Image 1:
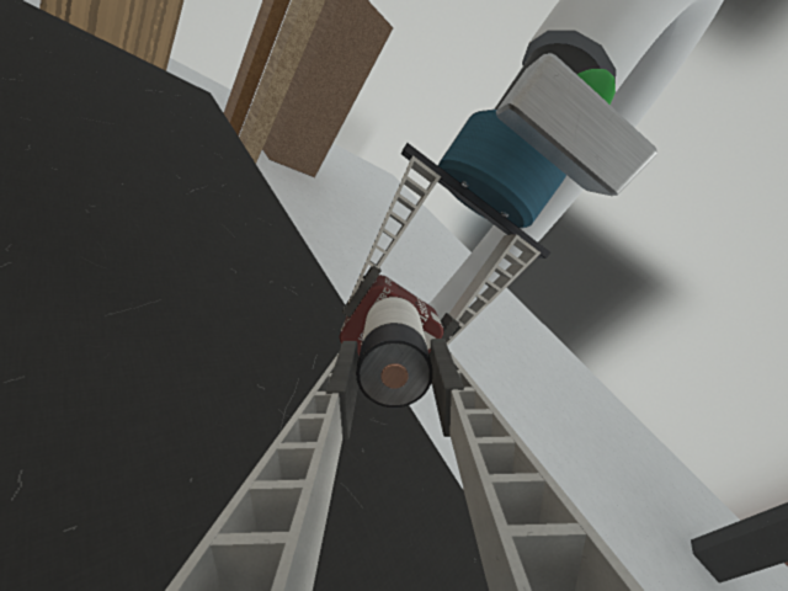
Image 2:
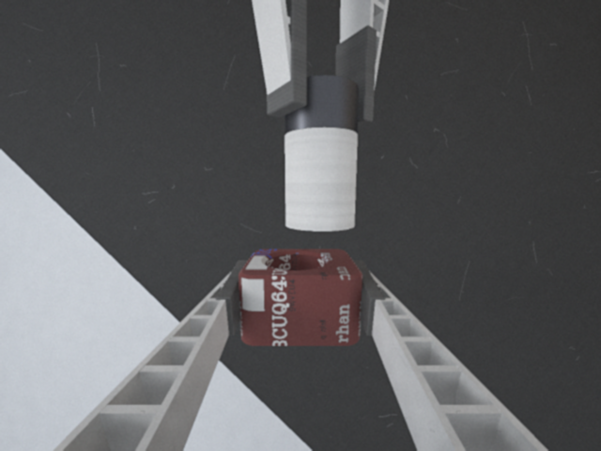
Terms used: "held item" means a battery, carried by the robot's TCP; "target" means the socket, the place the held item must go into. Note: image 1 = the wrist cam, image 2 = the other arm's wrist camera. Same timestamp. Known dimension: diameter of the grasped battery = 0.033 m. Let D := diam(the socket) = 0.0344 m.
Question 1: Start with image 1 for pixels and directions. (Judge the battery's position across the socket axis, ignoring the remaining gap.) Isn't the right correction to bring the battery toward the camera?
No
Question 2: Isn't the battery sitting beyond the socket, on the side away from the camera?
No
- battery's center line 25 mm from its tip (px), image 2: [320, 173]
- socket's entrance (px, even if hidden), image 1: [393, 339]
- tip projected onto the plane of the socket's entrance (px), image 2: [319, 268]
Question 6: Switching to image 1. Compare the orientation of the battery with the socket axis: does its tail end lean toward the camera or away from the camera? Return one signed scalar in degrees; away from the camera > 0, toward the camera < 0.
0
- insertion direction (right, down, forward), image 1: [-0.01, -0.28, 0.96]
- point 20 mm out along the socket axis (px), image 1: [394, 352]
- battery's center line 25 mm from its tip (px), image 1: [393, 340]
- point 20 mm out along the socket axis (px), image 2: [295, 224]
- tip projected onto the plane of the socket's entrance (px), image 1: [392, 310]
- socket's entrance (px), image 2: [295, 259]
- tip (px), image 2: [319, 225]
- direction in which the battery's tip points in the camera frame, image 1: [-0.01, -0.28, 0.96]
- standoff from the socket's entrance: 22 mm
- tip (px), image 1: [393, 322]
